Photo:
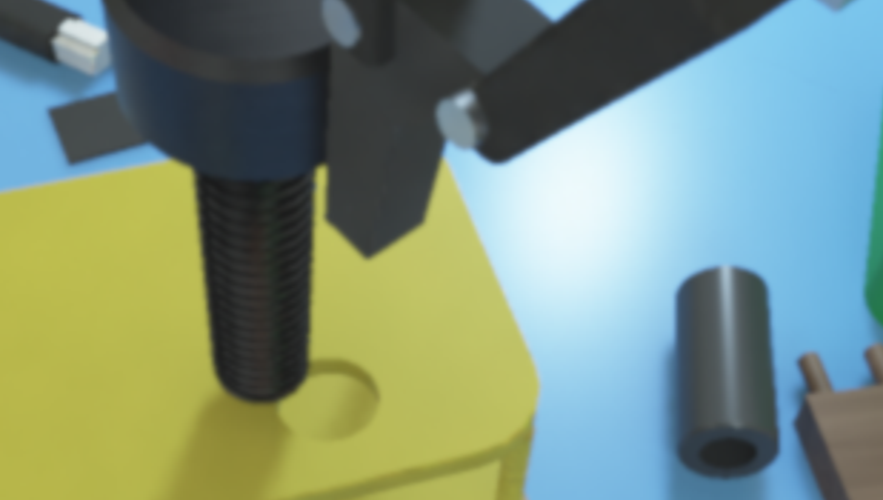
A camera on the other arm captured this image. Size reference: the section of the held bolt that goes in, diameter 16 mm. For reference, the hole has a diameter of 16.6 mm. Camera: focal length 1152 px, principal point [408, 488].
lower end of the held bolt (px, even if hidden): [261, 364]
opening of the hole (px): [328, 398]
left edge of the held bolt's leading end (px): [215, 368]
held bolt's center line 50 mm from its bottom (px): [253, 142]
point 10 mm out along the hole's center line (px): [325, 360]
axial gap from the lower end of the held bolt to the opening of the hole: 3.7 mm
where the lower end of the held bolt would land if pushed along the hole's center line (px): [263, 378]
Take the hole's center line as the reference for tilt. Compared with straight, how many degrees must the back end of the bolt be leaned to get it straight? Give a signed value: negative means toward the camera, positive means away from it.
+5.9°
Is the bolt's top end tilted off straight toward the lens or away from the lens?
Toward the lens, 5.9 degrees.
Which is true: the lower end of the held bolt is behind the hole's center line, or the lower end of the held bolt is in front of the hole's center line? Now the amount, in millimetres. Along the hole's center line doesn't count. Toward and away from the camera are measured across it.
behind, 5.5 mm
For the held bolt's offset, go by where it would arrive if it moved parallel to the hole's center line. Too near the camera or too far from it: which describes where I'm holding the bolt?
Too far from it.
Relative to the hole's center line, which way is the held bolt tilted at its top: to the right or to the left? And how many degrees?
right, 4.2°
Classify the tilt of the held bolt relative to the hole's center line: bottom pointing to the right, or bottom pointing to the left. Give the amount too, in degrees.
left, 4.2°
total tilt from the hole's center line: 7.2°
